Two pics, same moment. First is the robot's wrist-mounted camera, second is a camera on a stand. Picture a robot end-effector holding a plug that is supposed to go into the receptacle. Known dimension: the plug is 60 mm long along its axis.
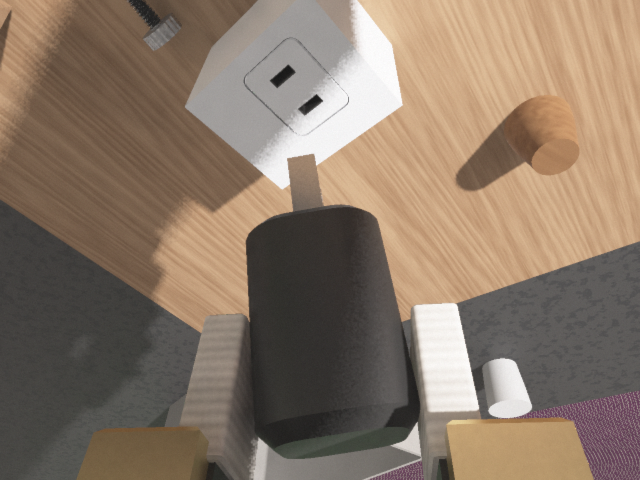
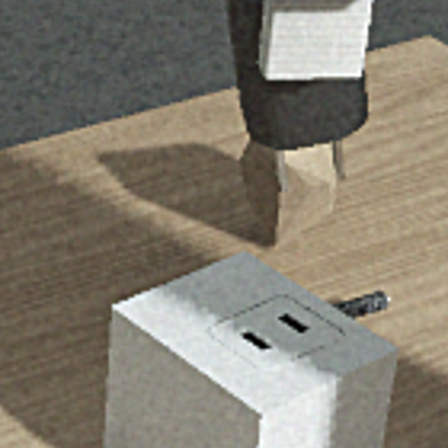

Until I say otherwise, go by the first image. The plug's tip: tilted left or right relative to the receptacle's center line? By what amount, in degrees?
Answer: 10 degrees left
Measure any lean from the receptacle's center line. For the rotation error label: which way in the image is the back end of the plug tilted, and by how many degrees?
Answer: Right, 10°
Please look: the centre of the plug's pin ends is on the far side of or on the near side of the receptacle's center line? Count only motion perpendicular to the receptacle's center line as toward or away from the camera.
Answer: near side
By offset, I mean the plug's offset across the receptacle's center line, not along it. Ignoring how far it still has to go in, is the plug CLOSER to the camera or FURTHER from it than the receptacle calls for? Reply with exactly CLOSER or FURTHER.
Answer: CLOSER
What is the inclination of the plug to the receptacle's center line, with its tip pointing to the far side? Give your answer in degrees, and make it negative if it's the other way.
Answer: -11
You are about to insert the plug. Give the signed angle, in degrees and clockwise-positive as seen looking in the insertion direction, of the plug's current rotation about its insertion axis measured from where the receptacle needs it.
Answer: +34°
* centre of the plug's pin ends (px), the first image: (304, 174)
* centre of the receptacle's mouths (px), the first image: (296, 91)
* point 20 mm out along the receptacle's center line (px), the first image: (292, 126)
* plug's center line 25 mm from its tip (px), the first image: (317, 265)
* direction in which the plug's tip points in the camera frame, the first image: [-0.13, -0.83, 0.54]
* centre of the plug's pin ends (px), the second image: (311, 178)
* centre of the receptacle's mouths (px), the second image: (274, 332)
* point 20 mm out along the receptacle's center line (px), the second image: (283, 263)
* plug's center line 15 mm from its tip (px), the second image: (305, 126)
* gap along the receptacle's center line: 0.0463 m
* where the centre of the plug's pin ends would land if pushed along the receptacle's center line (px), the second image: (289, 345)
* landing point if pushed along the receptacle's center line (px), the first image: (312, 81)
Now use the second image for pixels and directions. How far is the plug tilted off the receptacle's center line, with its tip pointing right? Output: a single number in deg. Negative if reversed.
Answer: 11
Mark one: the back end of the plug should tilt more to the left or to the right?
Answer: right
